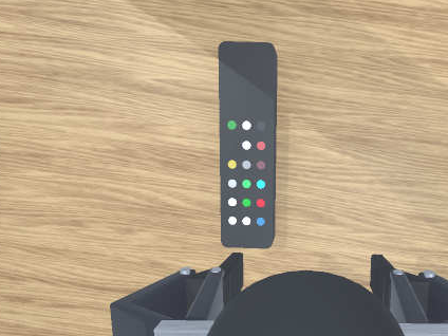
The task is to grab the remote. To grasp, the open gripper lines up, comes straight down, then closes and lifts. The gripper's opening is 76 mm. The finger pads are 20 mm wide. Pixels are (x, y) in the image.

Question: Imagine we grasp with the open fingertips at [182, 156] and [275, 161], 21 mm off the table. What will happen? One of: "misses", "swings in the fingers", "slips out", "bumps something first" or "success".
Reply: misses
